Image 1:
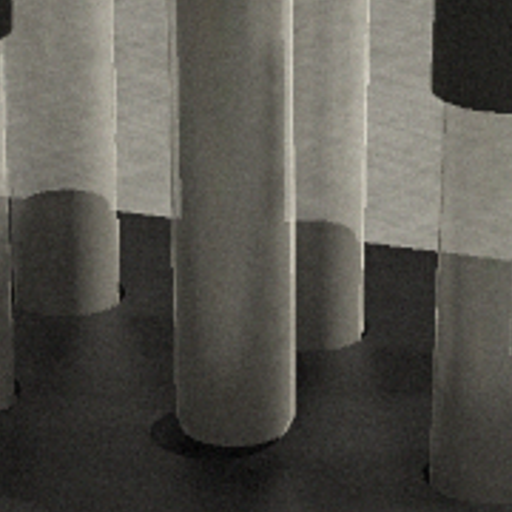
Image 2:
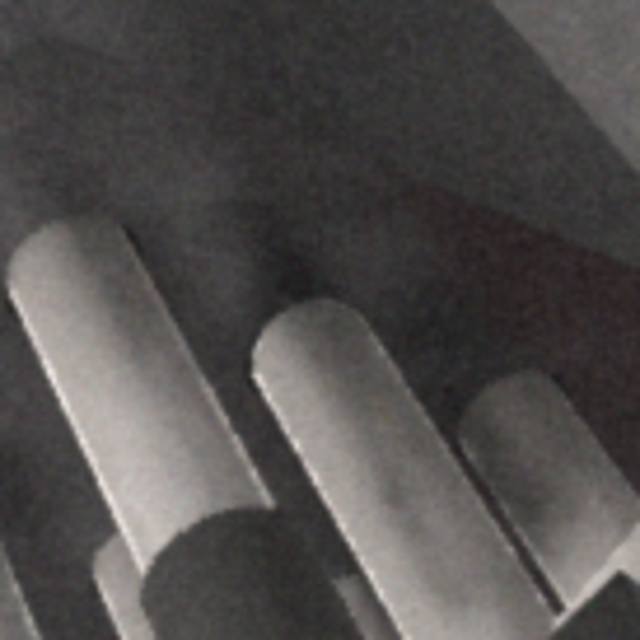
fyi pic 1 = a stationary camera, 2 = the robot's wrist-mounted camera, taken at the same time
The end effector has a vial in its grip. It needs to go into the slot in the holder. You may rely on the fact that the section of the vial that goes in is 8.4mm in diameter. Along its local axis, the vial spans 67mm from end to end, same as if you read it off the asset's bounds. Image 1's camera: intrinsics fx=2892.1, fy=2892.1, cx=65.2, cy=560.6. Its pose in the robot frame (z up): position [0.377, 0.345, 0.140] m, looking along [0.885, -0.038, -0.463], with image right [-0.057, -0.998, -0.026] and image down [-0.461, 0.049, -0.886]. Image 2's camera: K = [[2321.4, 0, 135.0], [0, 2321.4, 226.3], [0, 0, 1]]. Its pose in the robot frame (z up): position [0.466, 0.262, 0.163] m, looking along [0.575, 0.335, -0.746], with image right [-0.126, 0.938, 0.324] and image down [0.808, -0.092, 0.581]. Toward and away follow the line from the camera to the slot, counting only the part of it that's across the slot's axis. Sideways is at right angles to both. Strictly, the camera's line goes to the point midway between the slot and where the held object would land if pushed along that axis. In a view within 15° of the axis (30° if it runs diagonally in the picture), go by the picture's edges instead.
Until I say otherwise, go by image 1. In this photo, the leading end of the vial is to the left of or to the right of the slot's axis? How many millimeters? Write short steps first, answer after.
Leading end at (235, 424), slot at (215, 431)
Gap along the axis ≈ 1.5 mm
Pushed straight in, it lands at (235, 444)
Its miss has a component of 20.4 px to the right
Scale that way ≈ 14.03 px/mm
Offset = 20.4 / 14.03 = 1.5 mm
Answer: 1.5 mm right
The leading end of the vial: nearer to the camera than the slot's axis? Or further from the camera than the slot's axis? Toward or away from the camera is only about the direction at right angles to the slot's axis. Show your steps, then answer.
Image 1: leading end at (235, 424), slot at (215, 431)
Image 2: leading end at (306, 342), slot at (308, 352)
Let g be the gap along the axis, d the offset away from image 1's camera, and s the offset to the right in image 1
s ≈ 1.5 mm
In image 1 it looks 0.5 mm out along the axis: 0.91 g + 0.42 d = 0.5
In image 2 it looks 0.2 mm across the axis (right is positive): -0.63 d - 0.77 s = 0.2
Solving: g = 1.5 mm, d = -2.2 mm
Answer: nearer
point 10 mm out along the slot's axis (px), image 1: (215, 302)
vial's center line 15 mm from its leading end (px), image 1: (232, 223)
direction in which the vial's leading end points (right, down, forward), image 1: [0.04, 0.90, 0.44]
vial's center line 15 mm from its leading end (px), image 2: (397, 493)
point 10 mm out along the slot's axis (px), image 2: (365, 447)
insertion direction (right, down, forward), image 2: [-0.32, -0.58, 0.75]
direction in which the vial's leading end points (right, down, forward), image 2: [-0.33, -0.60, 0.73]
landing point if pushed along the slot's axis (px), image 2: (297, 328)
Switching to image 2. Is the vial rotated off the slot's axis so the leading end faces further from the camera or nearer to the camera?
nearer
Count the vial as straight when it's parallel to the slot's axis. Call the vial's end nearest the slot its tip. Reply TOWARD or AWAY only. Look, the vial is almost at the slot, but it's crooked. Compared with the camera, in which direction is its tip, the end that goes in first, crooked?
TOWARD
